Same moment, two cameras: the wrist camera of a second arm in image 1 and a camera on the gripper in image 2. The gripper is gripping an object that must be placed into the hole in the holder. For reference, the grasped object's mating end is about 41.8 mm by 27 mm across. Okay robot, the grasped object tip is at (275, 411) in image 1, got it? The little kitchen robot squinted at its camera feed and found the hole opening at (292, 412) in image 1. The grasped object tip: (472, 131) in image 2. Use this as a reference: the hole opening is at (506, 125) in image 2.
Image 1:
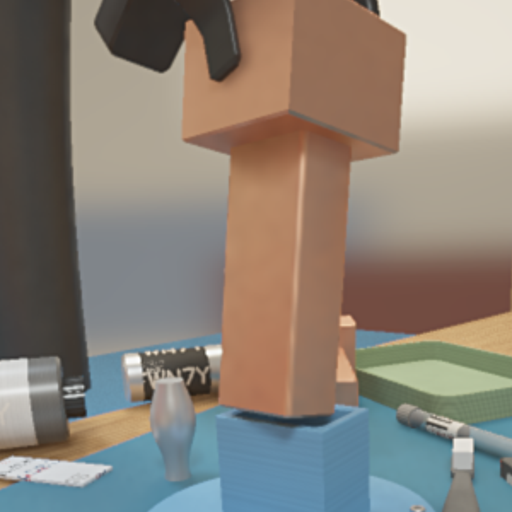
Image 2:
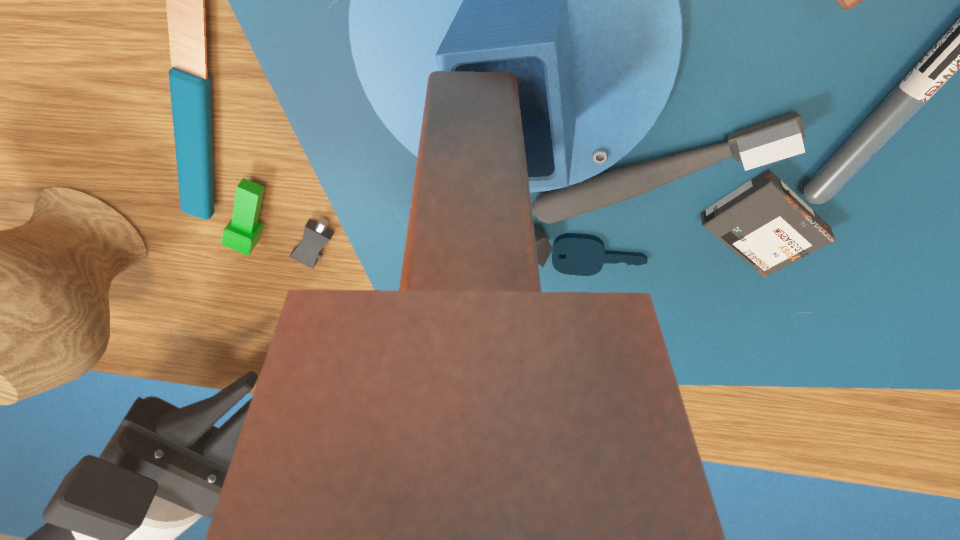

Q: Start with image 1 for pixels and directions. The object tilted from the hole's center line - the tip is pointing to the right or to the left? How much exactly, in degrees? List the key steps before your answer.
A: Tip at (275, 411)
50 mm back along its center line: (282, 283)
If it were straight, that would be at (268, 283)
The difference has a component of 13.4 px to the right
At about 2.61 px/mm, that's 13.4 / 2.61 = 5.1 mm
Its tail end leans asin(5.1 / 50) = 6° that way, so its tip points to the left
So: 6° left

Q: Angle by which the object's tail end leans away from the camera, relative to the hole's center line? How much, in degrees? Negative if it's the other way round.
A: +9

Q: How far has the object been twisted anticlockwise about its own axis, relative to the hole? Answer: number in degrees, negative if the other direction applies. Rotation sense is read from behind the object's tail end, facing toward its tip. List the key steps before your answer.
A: Across its tip, its midline runs from (251, 412) to (297, 410)
Matched to the hole, that would run from (256, 412) to (292, 409)
So it's rolled about 12° clockwise
So: -12

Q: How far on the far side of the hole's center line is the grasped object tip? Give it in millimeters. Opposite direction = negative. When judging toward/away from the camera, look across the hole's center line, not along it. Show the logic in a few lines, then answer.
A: Image 1: tip at (275, 411), hole at (292, 412)
Image 2: tip at (472, 131), hole at (506, 125)
Let g be the gap along the axis, d the offset away from image 1's camera, and s the offset to the right in image 1
s ≈ -6.7 mm
In image 1 it looks 0.7 mm out along the axis: 0.97 g + 0.26 d = 0.7
In image 2 it looks 4.8 mm out along the axis: 0.53 g - 0.71 d + 0.46 s = 4.8
Solving: g = 3.1 mm, d = -8.8 mm
So: -8.8
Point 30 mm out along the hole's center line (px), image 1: (288, 339)
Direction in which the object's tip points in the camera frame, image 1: [-0.06, 0.99, 0.11]
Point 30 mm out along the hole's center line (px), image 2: (491, 180)
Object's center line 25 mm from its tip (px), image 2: (471, 175)
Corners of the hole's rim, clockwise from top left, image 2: (451, 67), (542, 57), (555, 177), (477, 181)
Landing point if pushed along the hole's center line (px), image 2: (473, 126)
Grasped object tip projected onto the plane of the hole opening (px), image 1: (275, 418)

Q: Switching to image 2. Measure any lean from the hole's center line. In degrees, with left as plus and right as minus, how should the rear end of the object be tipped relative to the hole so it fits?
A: +9°

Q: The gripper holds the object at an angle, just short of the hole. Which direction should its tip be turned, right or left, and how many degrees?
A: Right, 9 degrees
